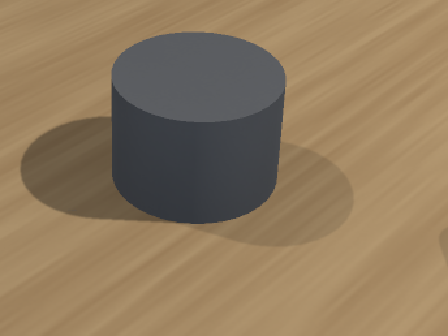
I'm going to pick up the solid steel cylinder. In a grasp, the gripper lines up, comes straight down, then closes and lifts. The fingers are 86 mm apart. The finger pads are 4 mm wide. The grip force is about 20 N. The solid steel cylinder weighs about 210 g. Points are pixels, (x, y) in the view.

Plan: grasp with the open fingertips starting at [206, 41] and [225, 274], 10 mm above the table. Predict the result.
It's held firmly, and lifts cleanly.
